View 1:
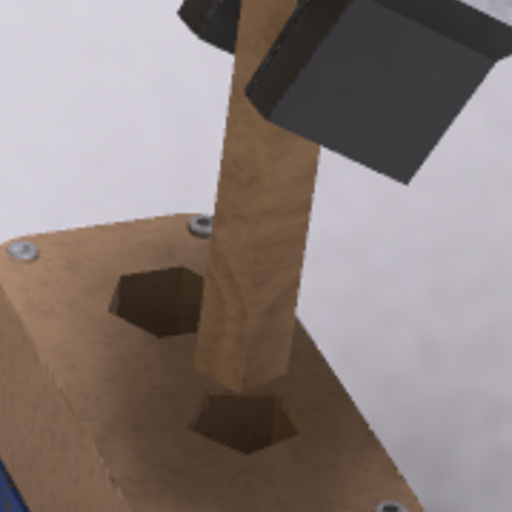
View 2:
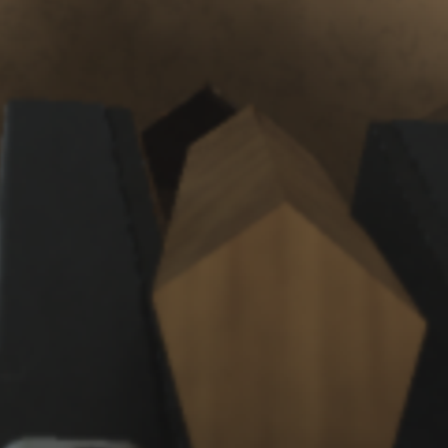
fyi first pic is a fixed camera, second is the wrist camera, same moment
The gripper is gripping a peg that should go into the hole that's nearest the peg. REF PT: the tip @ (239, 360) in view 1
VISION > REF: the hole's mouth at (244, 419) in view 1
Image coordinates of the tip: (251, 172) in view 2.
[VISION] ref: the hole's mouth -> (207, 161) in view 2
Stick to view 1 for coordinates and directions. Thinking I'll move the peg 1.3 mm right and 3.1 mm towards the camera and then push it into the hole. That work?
Not yet. Tilt the peg's back end 2.5° left and 9.3° away from the camera, pivoting on its tip. Then make that move, and push it straight in.
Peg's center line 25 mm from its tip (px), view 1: (258, 225)
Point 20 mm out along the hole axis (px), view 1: (254, 298)
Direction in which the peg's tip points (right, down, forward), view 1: [-0.13, 0.74, 0.66]
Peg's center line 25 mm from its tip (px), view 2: (257, 203)
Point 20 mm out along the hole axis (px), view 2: (240, 189)
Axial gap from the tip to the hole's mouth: 7.6 mm
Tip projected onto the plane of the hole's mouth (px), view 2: (238, 163)
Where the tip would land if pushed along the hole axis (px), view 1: (235, 405)
